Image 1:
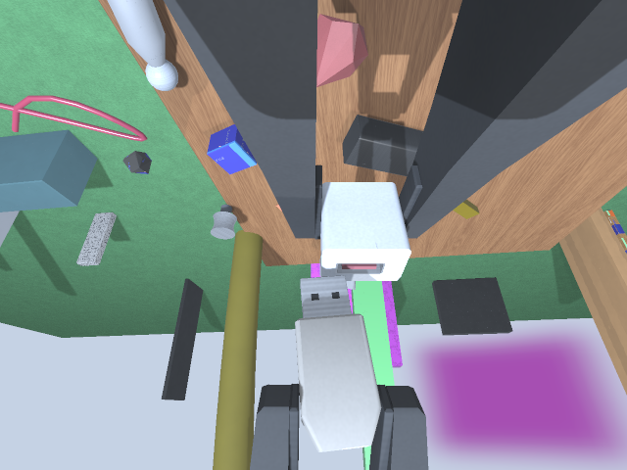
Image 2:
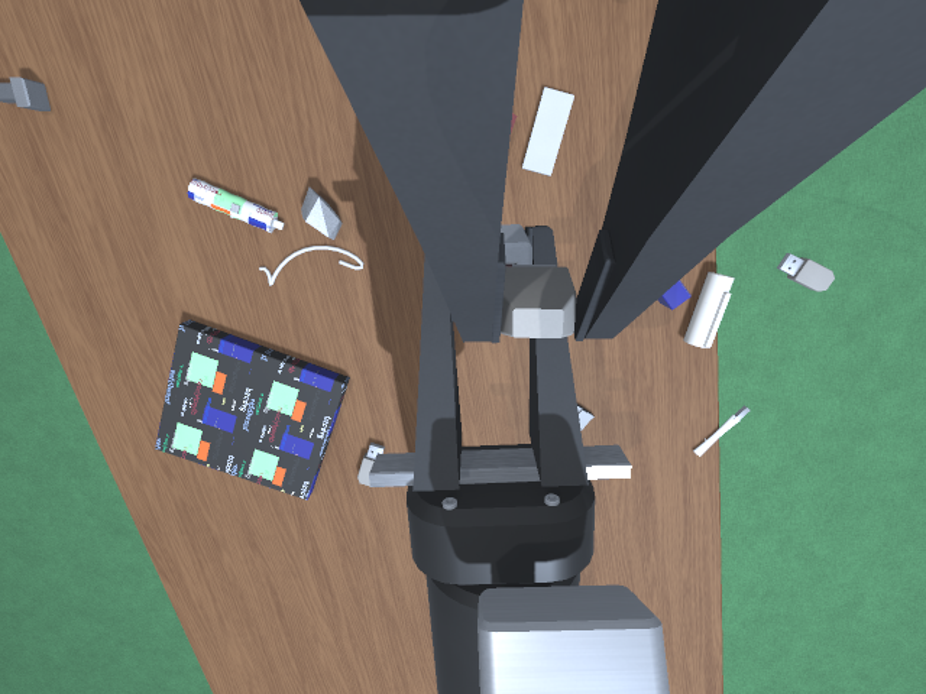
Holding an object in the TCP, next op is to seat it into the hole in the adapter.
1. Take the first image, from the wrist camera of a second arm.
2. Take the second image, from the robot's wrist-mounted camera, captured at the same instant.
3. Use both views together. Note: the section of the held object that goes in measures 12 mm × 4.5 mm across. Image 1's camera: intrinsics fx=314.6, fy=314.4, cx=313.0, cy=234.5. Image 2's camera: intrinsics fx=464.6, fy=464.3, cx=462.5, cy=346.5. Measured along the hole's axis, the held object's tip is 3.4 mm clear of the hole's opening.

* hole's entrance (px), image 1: (359, 268)
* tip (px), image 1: (322, 280)
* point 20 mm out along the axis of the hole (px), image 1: (367, 340)
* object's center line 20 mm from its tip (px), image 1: (332, 356)
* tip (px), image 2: (533, 272)
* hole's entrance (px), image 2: (495, 272)
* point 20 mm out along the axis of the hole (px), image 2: (499, 296)
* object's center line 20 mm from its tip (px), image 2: (535, 295)
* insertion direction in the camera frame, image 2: [0.02, -0.44, 0.90]
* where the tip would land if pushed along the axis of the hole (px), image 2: (532, 268)
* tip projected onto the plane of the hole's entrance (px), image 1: (322, 269)
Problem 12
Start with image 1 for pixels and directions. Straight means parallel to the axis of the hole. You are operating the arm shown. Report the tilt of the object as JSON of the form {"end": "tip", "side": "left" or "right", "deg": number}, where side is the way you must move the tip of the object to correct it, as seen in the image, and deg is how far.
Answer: {"end": "tip", "side": "right", "deg": 5}
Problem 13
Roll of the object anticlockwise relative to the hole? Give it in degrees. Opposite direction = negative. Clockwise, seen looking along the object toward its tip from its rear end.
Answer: -2
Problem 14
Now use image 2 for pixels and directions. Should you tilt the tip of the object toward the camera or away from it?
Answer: toward
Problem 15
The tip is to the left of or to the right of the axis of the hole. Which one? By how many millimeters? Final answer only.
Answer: 10.2 mm right
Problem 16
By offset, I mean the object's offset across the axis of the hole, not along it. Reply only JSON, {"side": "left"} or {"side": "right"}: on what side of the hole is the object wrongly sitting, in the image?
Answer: {"side": "right"}
